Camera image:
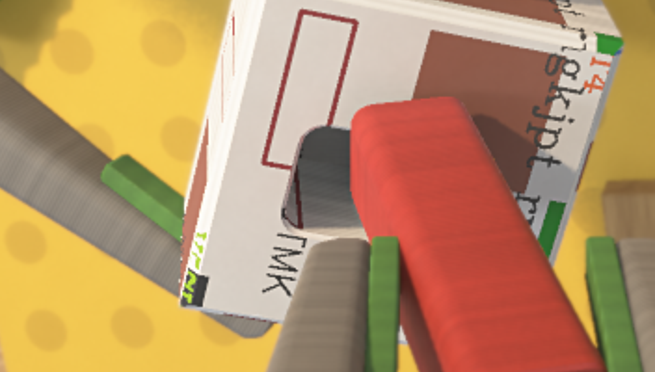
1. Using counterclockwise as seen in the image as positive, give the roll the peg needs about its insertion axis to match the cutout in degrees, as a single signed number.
-15
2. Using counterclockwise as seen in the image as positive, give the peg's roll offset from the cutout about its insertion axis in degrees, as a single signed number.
15
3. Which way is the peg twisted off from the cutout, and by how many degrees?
Counterclockwise, 15°
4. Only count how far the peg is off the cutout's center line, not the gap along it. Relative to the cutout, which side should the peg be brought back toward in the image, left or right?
Left
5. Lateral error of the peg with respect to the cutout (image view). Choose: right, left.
Right
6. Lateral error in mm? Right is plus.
5.6 mm
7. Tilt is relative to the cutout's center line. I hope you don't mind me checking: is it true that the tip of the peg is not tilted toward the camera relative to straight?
No
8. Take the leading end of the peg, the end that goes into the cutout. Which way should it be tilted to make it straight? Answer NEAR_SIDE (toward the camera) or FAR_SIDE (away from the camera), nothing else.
FAR_SIDE
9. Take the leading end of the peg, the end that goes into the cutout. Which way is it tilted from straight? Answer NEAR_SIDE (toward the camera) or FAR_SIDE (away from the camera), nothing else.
NEAR_SIDE
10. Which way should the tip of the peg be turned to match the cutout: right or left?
Right
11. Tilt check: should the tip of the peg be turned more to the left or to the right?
right
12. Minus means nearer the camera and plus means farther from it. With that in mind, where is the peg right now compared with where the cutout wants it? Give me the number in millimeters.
-3.4 mm
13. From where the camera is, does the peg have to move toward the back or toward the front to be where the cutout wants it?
back
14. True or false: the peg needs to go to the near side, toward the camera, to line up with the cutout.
False
